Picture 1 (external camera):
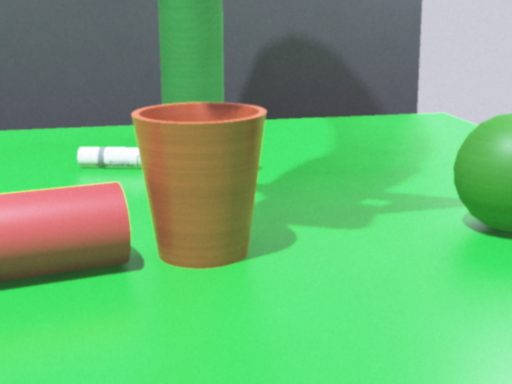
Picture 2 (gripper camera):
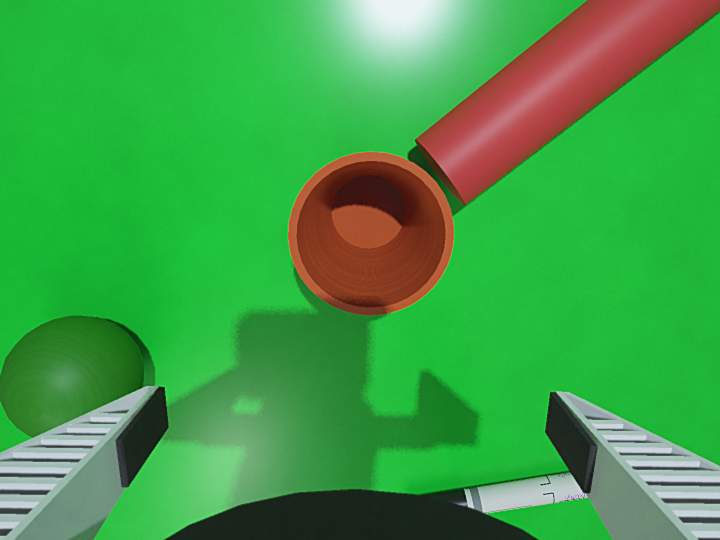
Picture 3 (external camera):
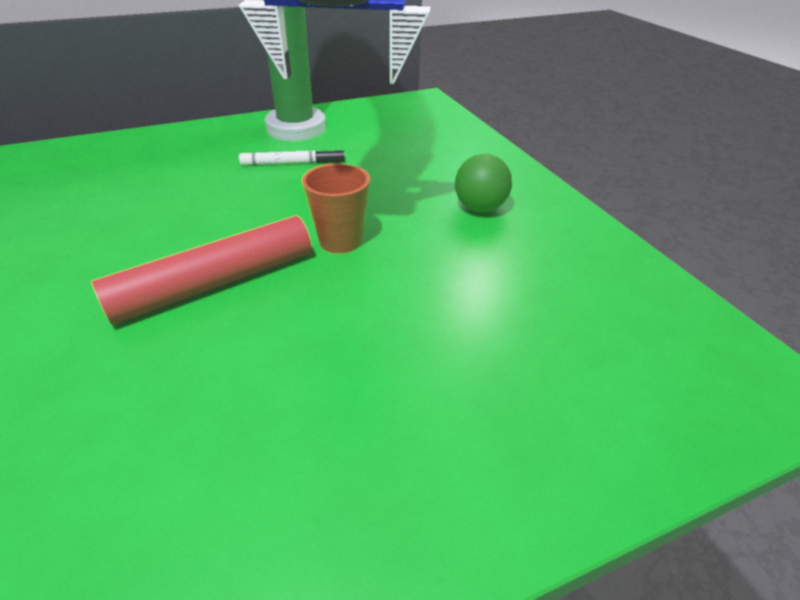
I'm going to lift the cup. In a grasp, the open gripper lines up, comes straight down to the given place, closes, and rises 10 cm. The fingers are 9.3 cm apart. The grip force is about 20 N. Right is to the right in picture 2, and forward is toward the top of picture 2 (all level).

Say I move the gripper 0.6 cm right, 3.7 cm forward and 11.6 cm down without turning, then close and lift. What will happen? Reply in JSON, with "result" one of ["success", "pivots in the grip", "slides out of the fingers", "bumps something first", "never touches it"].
{"result": "success"}

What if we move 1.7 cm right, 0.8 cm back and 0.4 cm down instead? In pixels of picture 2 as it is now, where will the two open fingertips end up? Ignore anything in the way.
(241, 426) and (602, 430)

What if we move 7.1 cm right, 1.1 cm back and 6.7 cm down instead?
(422, 339) and (664, 342)

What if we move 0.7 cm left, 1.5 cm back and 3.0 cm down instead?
(186, 398) and (484, 402)

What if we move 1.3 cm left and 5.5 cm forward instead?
(81, 181) and (511, 187)
